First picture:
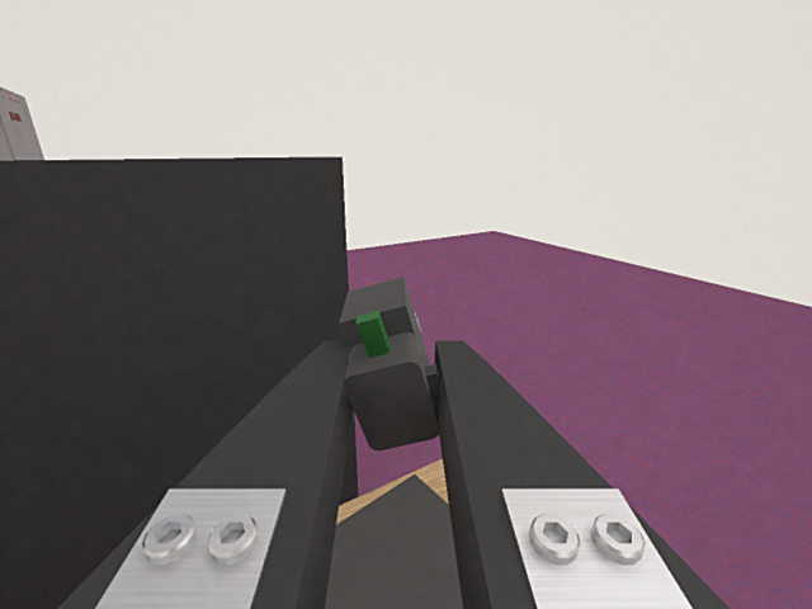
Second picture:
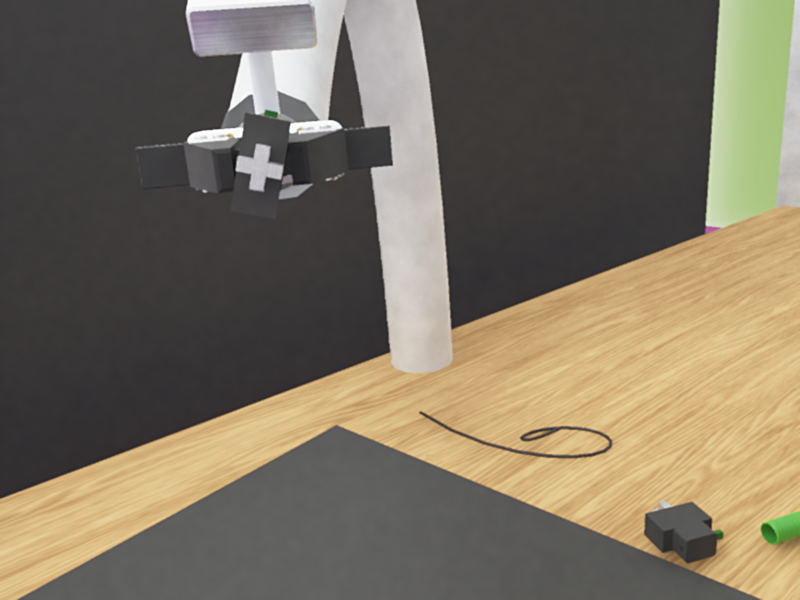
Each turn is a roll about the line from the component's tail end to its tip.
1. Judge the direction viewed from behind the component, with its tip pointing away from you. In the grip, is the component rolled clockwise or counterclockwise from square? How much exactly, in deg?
counterclockwise, 16°
